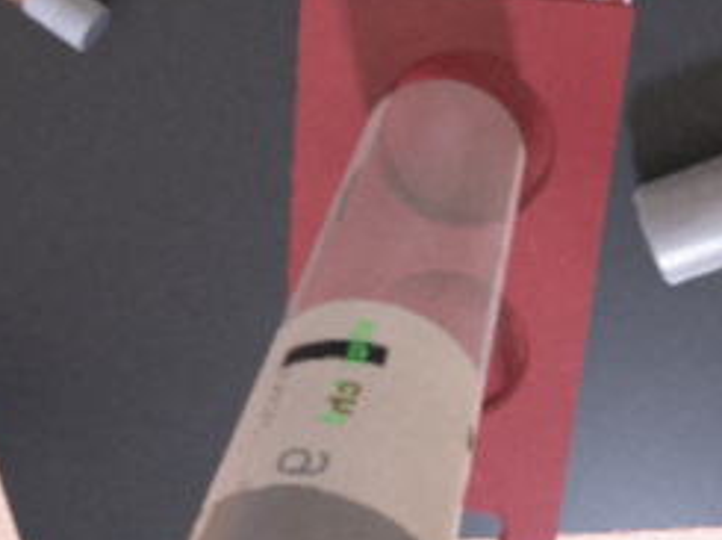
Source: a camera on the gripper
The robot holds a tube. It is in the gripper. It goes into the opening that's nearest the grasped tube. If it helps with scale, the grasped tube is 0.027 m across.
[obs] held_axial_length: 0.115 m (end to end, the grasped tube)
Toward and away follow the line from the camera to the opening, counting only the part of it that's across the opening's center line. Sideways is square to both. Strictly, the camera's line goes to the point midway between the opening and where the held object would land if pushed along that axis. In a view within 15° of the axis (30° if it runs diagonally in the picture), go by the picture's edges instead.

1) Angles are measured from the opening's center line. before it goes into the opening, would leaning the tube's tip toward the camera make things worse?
yes

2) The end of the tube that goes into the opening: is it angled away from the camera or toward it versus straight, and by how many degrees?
Toward the camera, 14.9°

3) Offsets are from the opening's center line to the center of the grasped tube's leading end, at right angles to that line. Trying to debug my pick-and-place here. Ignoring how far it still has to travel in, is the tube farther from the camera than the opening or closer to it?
Farther

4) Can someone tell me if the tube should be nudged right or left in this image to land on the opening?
It should be nudged right.

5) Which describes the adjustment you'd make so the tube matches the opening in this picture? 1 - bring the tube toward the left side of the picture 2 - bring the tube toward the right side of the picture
2

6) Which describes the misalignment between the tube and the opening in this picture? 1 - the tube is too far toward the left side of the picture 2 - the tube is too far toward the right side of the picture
1
